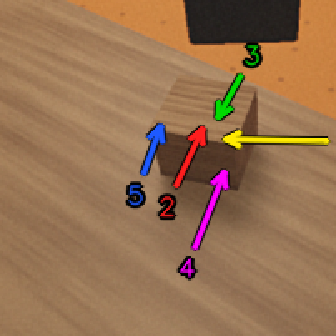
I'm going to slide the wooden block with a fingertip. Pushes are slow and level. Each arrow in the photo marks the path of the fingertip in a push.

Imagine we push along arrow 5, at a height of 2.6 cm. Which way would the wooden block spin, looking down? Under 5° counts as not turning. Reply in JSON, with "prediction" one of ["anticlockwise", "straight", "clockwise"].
{"prediction": "clockwise"}

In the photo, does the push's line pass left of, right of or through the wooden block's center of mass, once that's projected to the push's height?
Left of it

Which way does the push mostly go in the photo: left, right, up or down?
up

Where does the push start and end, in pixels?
From (144, 173) to (160, 126)
